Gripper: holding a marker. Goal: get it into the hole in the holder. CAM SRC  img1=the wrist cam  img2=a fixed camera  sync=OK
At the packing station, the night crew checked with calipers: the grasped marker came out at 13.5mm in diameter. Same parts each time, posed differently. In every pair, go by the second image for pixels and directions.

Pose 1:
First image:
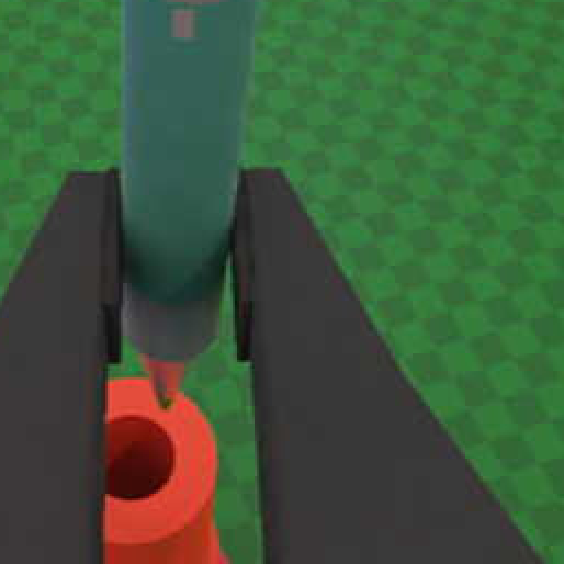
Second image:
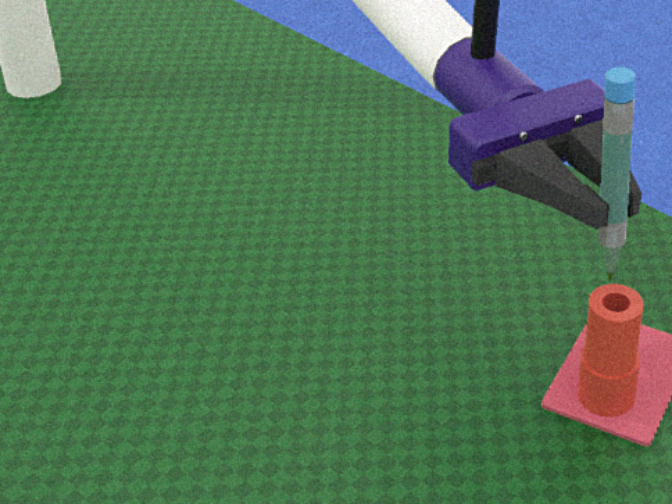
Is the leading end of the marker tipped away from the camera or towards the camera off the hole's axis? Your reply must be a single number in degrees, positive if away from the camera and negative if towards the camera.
0

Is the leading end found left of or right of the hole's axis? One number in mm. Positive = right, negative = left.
-4.3

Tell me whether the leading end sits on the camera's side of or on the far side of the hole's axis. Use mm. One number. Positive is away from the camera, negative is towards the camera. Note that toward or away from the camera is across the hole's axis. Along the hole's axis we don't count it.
-3.3

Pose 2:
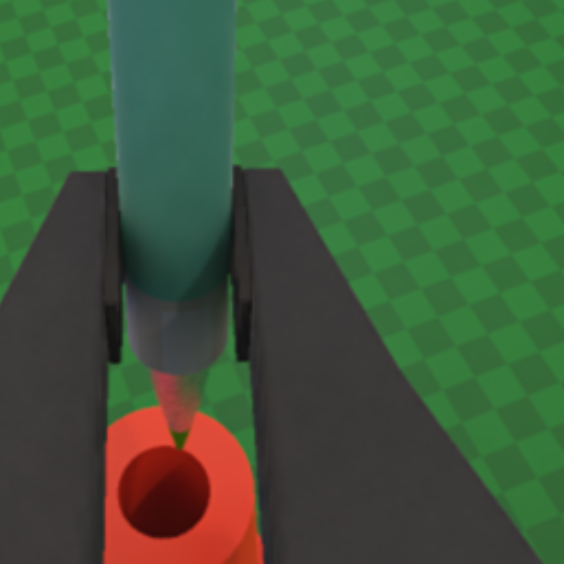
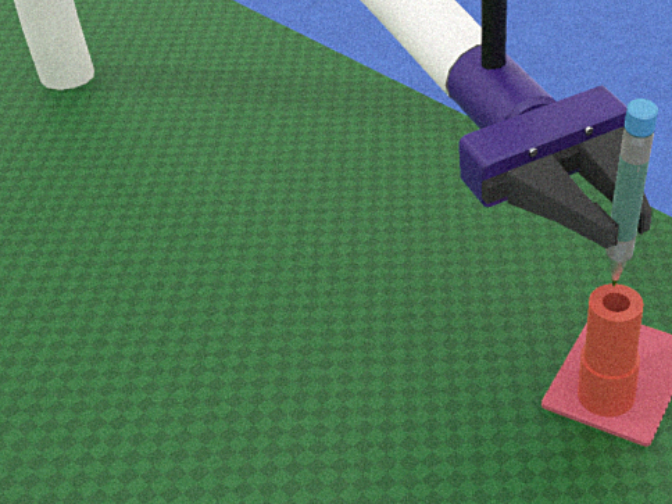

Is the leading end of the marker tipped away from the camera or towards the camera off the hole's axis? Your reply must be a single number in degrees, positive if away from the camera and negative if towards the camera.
+9

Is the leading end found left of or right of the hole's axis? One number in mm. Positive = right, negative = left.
-2.1

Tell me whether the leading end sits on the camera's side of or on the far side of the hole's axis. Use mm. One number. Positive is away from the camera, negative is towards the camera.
-3.1

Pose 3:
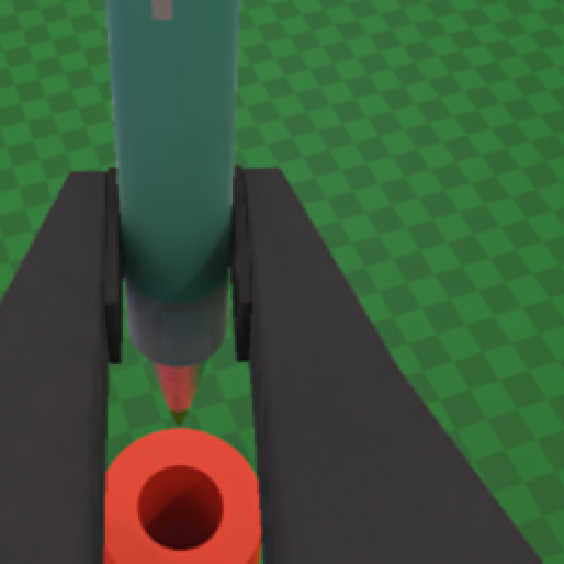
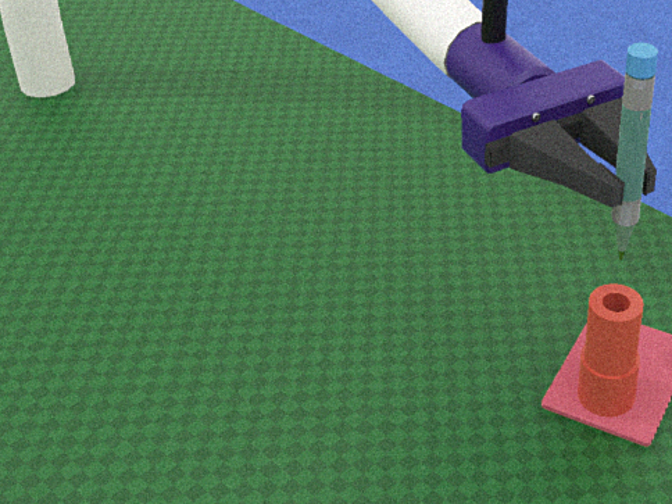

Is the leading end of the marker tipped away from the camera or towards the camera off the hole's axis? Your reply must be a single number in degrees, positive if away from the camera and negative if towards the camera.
0

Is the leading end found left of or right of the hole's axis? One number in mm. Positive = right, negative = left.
0.0

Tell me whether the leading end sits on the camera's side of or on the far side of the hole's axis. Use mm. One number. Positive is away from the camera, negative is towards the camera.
0.0
